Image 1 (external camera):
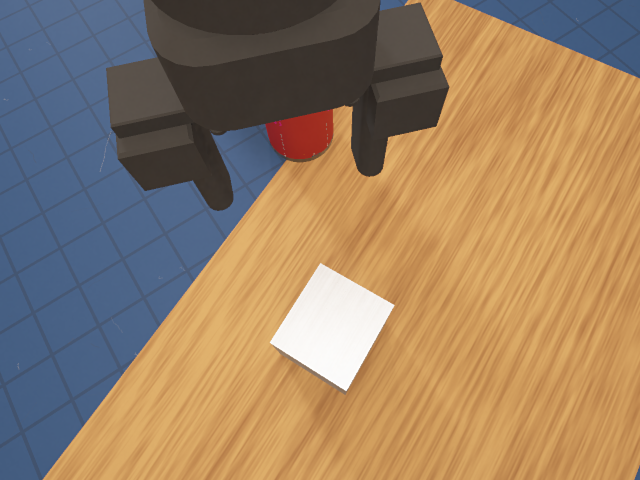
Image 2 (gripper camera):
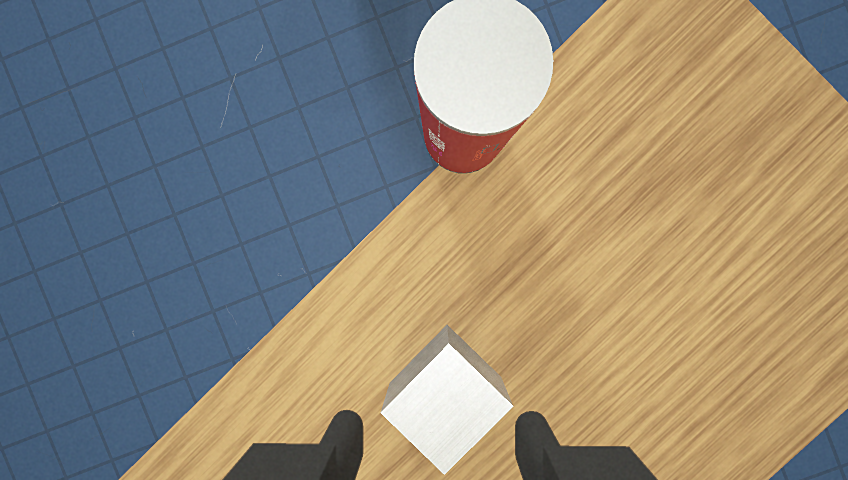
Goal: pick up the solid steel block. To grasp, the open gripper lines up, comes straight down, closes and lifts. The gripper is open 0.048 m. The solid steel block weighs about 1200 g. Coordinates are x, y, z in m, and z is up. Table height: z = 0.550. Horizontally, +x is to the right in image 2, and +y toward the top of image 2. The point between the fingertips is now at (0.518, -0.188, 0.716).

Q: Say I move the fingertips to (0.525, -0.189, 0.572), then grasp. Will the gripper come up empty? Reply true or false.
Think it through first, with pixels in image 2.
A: Open fingertips: (411, 333) and (487, 333)
Their height above the table: 0.022 m
Way in: clear.
The fingers overlap it by 0.028 m from their tips.
They meet a corner or a slope.
That's too steep for friction to hold.
Answer: true
